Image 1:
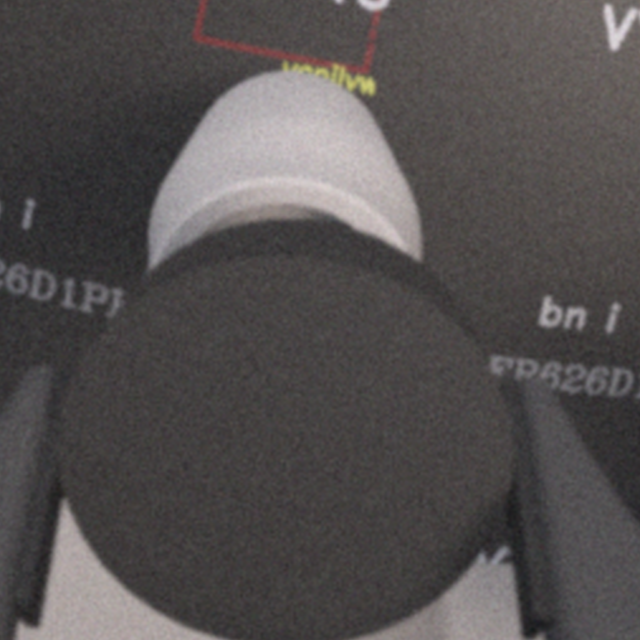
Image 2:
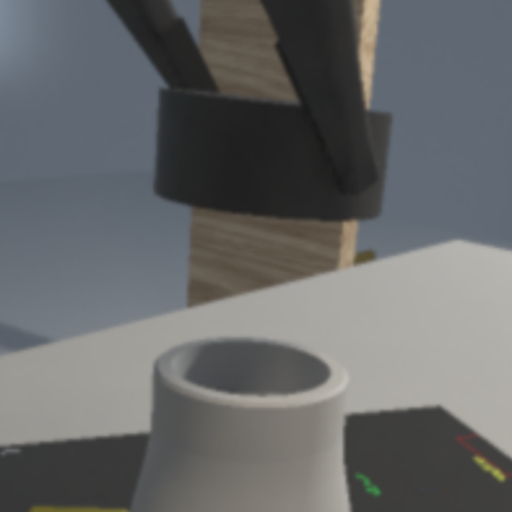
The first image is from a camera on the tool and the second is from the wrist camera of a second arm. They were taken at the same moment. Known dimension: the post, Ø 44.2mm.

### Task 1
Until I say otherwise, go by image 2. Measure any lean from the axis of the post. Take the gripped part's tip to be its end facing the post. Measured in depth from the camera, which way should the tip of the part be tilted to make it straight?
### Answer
Away from the camera

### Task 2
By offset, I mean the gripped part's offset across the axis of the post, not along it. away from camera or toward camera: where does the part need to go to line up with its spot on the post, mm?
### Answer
away from camera, 1.2 mm

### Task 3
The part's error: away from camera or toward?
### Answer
Toward the camera.

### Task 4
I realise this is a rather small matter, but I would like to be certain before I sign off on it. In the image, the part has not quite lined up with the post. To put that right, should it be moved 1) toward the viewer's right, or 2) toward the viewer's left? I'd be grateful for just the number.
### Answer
2

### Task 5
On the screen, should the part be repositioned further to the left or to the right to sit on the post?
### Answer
It should be repositioned further to the left.

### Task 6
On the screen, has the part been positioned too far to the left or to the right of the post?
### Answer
It has been positioned too far to the right.
